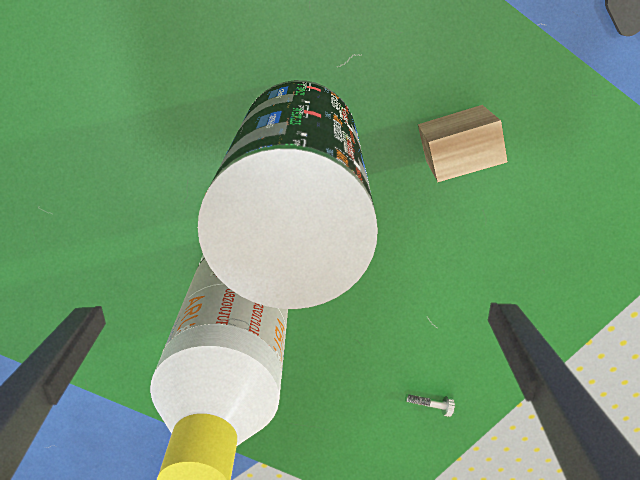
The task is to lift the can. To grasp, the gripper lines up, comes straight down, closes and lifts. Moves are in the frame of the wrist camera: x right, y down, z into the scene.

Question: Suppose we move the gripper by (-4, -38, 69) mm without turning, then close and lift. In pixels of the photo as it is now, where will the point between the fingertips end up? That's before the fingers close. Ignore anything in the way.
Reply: (294, 199)

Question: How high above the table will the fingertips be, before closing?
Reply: 91 mm

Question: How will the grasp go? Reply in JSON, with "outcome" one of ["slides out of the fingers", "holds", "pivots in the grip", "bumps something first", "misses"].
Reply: {"outcome": "holds"}

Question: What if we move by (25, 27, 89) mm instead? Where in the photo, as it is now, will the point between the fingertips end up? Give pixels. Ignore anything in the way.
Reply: (358, 344)

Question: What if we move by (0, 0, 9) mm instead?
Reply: (297, 308)

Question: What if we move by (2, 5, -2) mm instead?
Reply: (301, 331)

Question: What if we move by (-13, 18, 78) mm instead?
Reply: (275, 327)
